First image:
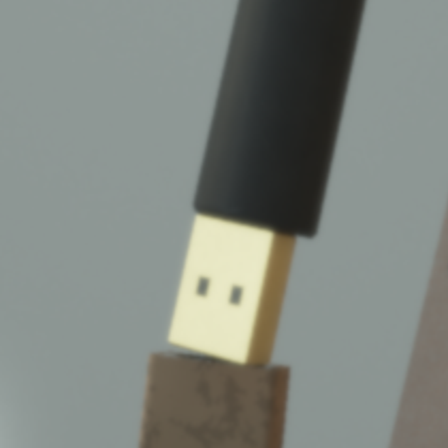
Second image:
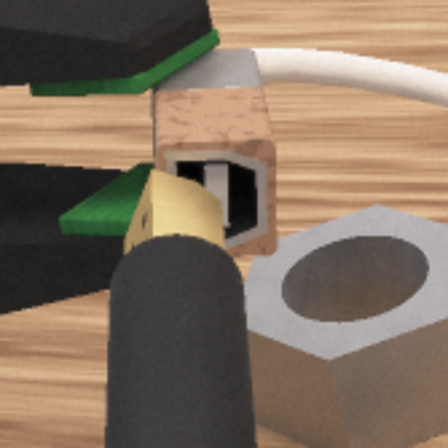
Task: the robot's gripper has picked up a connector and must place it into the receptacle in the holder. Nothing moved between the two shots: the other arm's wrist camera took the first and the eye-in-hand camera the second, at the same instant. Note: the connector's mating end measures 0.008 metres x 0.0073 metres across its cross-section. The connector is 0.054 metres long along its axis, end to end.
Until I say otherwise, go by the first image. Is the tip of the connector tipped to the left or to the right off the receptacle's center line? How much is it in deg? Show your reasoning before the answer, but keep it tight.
Tip at (225, 356)
30 mm back along its center line: (294, 36)
If it were straight, that would be at (259, 33)
The difference has a component of 35.0 px to the right
At about 10.55 px/mm, that's 35.0 / 10.55 = 3.3 mm
Its tail end leans asin(3.3 / 30) = 6° that way, so its tip points to the left
Final answer: left, 6°
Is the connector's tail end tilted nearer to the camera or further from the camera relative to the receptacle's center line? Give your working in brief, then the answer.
If it were straight, the connector would be seen about 87° from end-on
It's seen about 85° from end-on
Its tail end leans 87 - 85 = 2° nearer to the camera, so its tip points further from the camera
Final answer: nearer
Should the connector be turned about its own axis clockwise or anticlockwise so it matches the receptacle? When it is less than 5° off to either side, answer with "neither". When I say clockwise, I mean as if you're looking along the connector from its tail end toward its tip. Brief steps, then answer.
Across its tip, its midline runs from (188, 345) to (263, 367)
Matched to the receptacle, that would run from (183, 345) to (267, 366)
So it's rolled about 20° clockwise
Final answer: anticlockwise
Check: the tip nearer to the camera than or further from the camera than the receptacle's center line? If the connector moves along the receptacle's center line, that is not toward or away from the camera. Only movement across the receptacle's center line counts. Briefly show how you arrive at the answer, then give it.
The first image: tip at (225, 356), receptacle at (221, 360)
The second image: tip at (175, 213), receptacle at (217, 200)
Let g be the gap along the axis, d the offset away from the first image's camera, and s the offset to the right in the first image
s ≈ 0.3 mm
In the first image it looks 0.4 mm out along the axis: 1.0 g + 0.05 d = 0.4
In the second image it looks -4.1 mm across the axis (right is positive): 1.0 d + 0.05 s = -4.1
Solving: g = 0.6 mm, d = -4.1 mm
Final answer: nearer
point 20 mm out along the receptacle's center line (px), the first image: (244, 147)
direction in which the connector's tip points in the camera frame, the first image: [-0.22, 0.96, -0.17]
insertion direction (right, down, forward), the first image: [-0.11, 0.97, -0.21]
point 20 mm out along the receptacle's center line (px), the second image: (230, 303)
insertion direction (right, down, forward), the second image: [-0.03, -0.25, 0.97]
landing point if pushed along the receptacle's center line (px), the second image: (174, 210)
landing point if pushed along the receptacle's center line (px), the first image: (224, 362)
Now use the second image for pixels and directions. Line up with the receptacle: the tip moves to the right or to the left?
right
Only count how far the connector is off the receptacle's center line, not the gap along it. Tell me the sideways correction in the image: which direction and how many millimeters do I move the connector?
Right, 4.1 mm
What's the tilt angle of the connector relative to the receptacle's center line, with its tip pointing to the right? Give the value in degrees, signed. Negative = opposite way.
2
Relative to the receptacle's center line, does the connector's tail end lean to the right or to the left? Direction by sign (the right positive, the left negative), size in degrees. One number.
-2
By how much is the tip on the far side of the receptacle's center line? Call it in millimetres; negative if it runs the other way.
0.6
